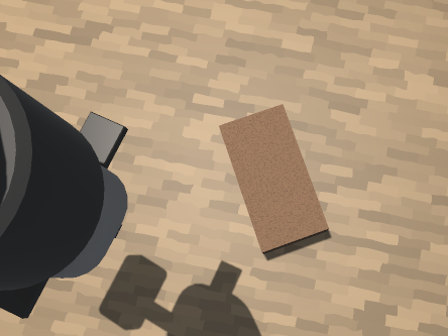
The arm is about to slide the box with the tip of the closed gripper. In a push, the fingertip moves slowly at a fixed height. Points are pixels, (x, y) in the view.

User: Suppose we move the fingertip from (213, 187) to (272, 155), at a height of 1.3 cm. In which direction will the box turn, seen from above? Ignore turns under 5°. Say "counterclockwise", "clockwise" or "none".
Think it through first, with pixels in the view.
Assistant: In the view, it goes mostly right.
The center of mass is at (273, 178).
The push's line passes above the center of mass.
Pushing right, above the center of mass, turns it clockwise.
Answer: clockwise
